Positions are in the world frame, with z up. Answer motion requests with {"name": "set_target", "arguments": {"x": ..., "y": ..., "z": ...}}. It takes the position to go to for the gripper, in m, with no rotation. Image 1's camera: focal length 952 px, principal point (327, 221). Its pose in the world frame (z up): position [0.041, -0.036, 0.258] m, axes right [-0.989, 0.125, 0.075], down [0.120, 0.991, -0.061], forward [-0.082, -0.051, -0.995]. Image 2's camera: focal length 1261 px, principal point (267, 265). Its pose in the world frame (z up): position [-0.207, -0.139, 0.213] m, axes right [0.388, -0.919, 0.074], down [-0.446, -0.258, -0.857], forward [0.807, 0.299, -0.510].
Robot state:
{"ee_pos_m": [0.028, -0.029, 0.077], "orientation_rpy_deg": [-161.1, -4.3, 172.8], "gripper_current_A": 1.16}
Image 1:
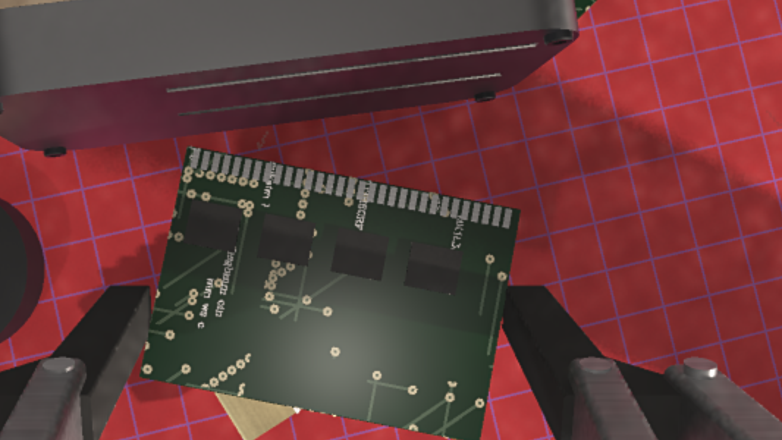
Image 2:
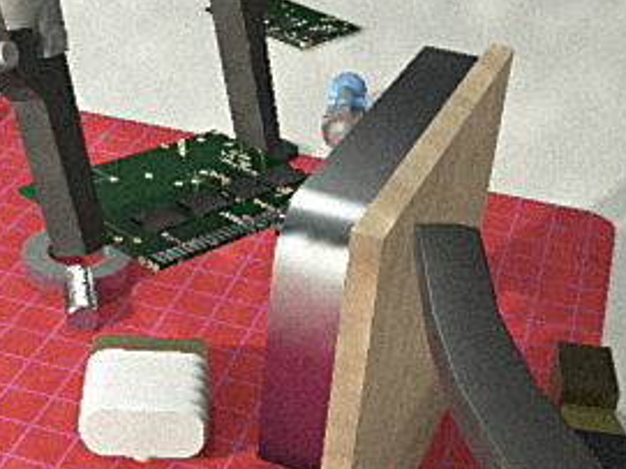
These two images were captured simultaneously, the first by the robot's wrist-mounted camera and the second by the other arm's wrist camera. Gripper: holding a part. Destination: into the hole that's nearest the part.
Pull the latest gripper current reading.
1.16 A

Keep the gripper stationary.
{"name": "set_target", "arguments": {"x": 0.028, "y": -0.029, "z": 0.077}}
